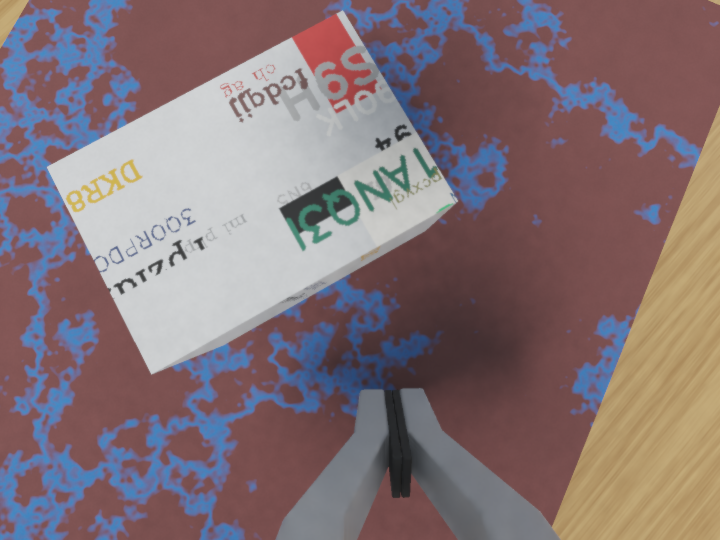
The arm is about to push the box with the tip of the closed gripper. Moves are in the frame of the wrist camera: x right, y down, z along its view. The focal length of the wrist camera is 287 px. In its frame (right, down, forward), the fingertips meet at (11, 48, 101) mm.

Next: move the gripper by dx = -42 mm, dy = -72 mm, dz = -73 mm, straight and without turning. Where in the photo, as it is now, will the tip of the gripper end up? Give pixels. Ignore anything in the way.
(37, 20)

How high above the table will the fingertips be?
87 mm

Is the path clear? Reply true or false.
true
